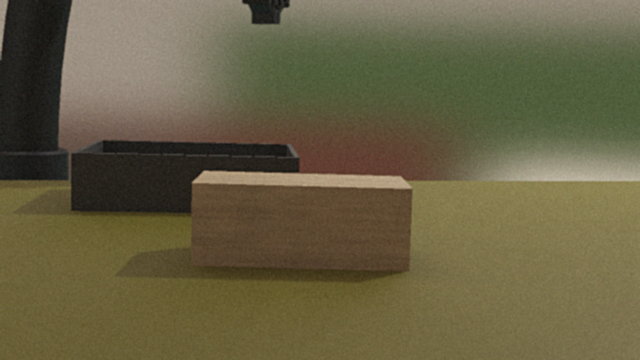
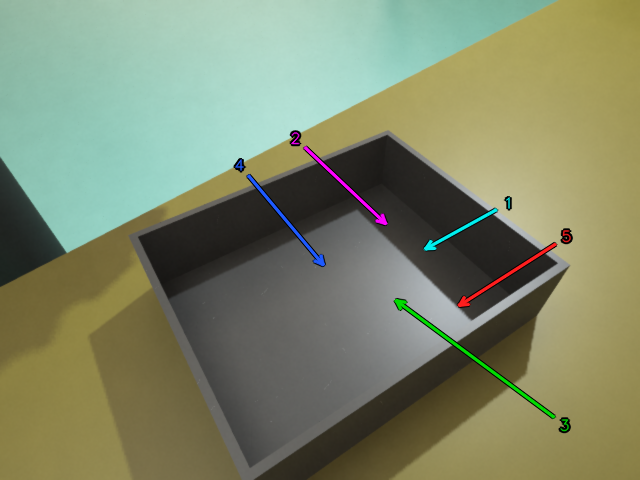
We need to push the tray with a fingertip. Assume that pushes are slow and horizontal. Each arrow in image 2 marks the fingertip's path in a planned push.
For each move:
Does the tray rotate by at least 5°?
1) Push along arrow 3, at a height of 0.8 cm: Yes.
